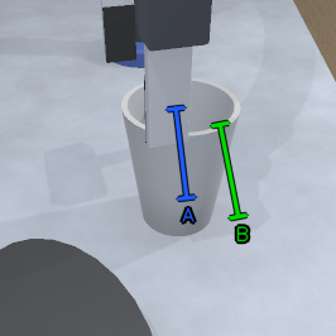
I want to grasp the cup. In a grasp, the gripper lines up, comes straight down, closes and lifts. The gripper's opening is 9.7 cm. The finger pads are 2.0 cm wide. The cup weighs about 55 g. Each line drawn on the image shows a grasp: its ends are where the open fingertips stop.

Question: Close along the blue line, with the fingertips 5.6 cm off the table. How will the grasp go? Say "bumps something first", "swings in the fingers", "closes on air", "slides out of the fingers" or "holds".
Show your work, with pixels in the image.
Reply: Open fingertips: [175, 108] and [186, 197]
Way in: clear.
The fingers overlap it by 3.0 cm from their tips.
Width at the pads: 6.8 cm
Once gripped, the pads press on it head-on.
Weight: about 55 g
Center of mass: [178, 164], 0.2 cm horizontally from the middle of where it's gripped
The pads can hold that.
Answer: holds
